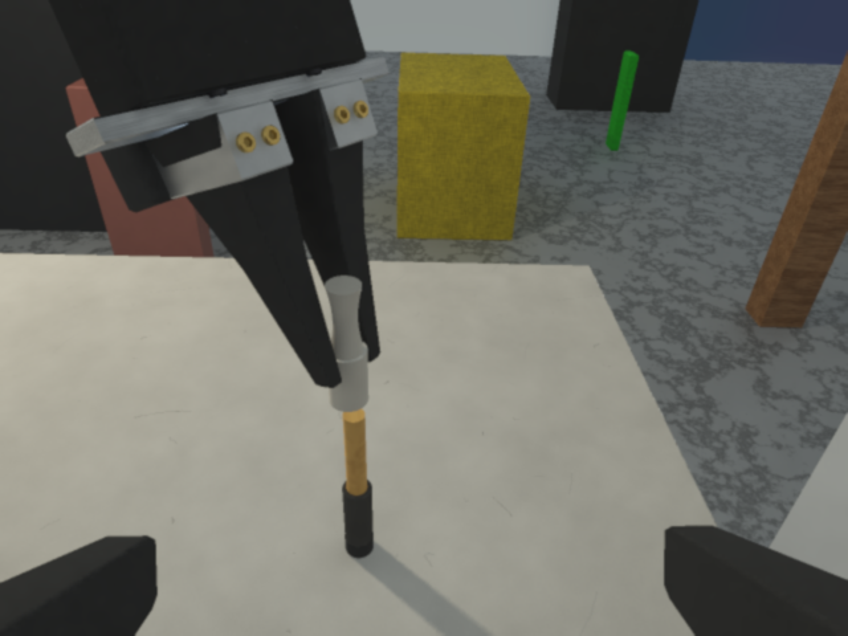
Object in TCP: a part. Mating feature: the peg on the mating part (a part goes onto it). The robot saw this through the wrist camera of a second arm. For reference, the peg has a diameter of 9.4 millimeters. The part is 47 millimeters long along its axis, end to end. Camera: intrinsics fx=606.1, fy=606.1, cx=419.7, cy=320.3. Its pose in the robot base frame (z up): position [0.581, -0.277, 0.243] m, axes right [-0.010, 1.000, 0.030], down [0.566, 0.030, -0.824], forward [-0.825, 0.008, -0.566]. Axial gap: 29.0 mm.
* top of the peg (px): [353, 414]
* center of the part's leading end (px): [348, 399]
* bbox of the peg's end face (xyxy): [342, 406, 365, 422]
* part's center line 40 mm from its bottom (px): [344, 304]
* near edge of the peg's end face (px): [354, 422]
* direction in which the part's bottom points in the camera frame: [-0.03, 0.82, 0.57]
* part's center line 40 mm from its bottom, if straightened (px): [344, 304]
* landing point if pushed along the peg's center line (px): [351, 456]
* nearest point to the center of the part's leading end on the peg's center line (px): [351, 359]
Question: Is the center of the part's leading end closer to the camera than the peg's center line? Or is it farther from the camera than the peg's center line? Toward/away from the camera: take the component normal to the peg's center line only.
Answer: closer
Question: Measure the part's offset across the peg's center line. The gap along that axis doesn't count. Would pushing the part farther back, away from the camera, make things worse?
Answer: No
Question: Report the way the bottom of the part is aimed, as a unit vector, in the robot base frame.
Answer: [0.00, 0.00, -1.00]
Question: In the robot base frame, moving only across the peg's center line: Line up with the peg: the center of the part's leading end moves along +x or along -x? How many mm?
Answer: -x, 22.9 mm
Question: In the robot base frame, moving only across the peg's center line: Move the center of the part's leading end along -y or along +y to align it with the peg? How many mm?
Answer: -y, 1.5 mm
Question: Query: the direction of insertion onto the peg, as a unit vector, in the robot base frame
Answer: [0.00, 0.00, -1.00]
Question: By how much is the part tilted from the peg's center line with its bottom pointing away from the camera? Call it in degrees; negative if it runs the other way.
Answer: 0
